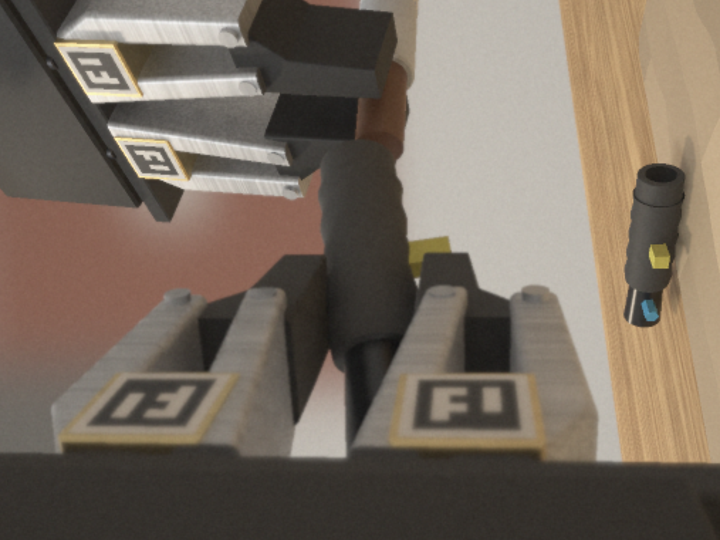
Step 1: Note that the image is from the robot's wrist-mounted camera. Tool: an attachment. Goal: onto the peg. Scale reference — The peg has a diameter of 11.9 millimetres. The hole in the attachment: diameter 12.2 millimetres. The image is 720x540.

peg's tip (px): (379, 148)
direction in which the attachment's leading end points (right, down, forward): [-0.10, -0.81, 0.58]
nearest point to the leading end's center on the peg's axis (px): (378, 165)
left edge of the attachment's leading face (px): (320, 166)
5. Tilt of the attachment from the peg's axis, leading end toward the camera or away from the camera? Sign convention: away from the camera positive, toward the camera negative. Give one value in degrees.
4
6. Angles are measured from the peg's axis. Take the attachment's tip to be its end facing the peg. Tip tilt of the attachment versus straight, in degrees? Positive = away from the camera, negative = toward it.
+4°
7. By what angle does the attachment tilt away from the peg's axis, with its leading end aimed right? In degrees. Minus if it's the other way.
-8
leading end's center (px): (357, 165)
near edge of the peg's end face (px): (380, 131)
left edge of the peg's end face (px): (354, 146)
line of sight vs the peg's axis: 49 deg
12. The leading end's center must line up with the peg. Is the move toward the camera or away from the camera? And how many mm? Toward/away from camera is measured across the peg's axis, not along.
toward, 0.7 mm
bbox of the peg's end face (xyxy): [354, 131, 403, 164]
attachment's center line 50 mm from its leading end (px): (377, 347)
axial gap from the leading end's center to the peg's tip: 5.4 mm
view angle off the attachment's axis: 47 deg
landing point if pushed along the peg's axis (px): (359, 148)
